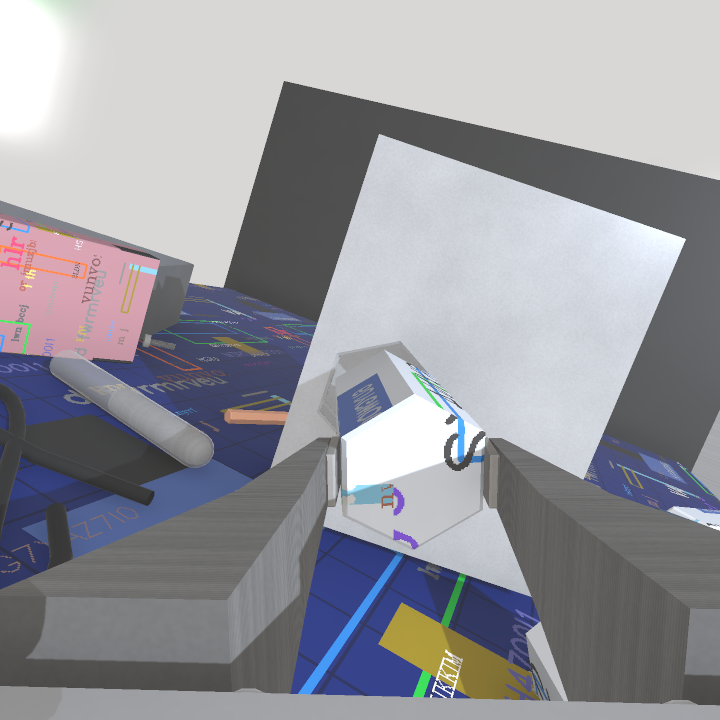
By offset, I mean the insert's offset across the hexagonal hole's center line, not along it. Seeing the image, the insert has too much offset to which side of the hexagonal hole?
The right
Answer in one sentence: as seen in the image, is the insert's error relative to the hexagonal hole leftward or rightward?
Its error is rightward.
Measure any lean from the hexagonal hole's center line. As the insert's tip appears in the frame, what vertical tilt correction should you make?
Tip tilted down
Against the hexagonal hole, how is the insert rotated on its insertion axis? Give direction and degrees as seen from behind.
Anticlockwise 19°
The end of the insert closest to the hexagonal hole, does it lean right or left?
It leans left.
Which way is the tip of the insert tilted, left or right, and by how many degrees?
Left, 7 degrees
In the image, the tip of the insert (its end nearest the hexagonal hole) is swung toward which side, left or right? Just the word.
left
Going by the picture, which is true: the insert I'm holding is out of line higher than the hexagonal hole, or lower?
higher
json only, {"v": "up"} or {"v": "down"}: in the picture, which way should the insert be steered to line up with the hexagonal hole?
{"v": "down"}
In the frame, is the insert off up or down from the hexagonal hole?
up
